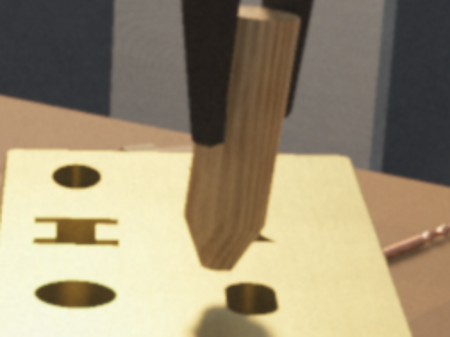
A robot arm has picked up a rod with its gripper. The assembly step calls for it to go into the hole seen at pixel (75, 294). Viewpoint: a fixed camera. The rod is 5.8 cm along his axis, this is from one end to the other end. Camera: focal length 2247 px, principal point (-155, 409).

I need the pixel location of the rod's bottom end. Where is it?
(216, 267)
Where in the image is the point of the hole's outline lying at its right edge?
(117, 295)
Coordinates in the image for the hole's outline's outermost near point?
(73, 309)
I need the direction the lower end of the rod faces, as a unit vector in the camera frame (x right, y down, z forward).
[-0.10, 0.94, 0.32]
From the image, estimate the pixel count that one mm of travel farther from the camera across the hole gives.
1.6
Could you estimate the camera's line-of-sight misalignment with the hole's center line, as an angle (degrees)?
69
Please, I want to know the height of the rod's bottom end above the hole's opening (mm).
6.8
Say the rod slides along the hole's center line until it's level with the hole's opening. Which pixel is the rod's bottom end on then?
(214, 295)
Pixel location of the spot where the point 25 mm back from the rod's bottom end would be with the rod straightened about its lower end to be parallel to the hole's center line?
(222, 161)
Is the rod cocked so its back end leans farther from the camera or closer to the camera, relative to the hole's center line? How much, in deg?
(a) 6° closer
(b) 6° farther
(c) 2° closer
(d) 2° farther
b
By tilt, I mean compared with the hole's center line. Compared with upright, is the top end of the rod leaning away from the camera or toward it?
away
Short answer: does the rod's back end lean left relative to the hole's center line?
No
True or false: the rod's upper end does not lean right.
false
